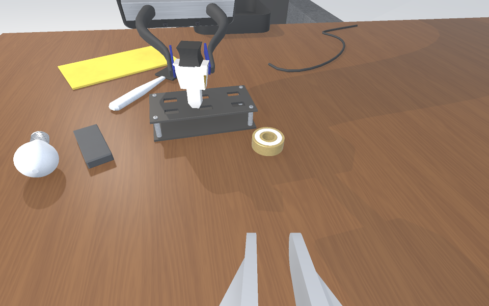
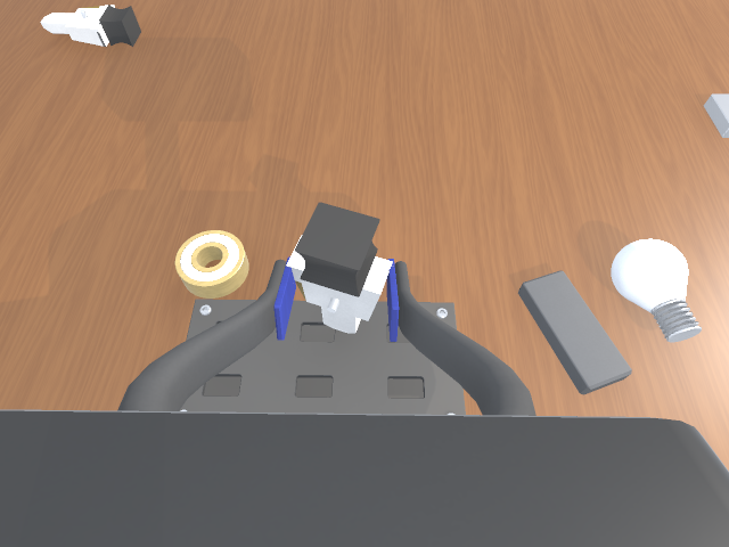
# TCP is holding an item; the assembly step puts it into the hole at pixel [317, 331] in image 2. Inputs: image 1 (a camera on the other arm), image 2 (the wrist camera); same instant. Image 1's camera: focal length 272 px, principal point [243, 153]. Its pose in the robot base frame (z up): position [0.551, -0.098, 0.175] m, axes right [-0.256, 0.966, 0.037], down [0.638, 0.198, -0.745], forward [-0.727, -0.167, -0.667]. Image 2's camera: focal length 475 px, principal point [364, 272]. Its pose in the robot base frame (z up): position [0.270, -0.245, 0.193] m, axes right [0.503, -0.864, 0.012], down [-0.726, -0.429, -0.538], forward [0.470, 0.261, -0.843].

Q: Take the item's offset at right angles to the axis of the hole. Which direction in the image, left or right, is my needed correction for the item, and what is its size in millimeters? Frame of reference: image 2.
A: Left, 10 mm

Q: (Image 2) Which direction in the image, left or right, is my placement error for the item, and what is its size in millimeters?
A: Right, 10 mm

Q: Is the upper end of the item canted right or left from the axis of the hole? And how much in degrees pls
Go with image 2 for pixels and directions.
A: 0°

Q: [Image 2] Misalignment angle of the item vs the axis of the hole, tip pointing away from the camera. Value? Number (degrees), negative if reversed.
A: 2

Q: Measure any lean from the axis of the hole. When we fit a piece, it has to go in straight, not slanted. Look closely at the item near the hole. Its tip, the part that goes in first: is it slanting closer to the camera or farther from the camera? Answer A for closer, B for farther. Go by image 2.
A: B

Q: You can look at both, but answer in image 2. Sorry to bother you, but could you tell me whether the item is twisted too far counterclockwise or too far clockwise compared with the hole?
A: Clockwise

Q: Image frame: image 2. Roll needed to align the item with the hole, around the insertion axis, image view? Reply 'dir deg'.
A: ccw 18

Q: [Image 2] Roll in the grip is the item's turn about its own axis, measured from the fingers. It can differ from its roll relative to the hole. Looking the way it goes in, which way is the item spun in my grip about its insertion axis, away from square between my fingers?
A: Clockwise
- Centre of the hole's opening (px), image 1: [205, 107]
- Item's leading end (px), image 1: [196, 106]
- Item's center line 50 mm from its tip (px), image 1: [190, 57]
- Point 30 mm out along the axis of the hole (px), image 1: [204, 80]
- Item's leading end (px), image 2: [342, 326]
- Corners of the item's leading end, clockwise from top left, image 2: [336, 318], [353, 324], [349, 333], [332, 328]
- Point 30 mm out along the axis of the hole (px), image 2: [311, 293]
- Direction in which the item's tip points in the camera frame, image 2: [-0.02, 0.52, 0.86]
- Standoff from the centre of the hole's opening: 3 mm
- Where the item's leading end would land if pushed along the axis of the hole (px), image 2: [343, 329]
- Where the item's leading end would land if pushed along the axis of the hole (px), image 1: [196, 109]

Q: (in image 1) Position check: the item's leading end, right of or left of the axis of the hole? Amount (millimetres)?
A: Left, 10 mm

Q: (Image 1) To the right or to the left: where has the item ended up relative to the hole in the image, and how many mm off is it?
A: To the left, 10 mm
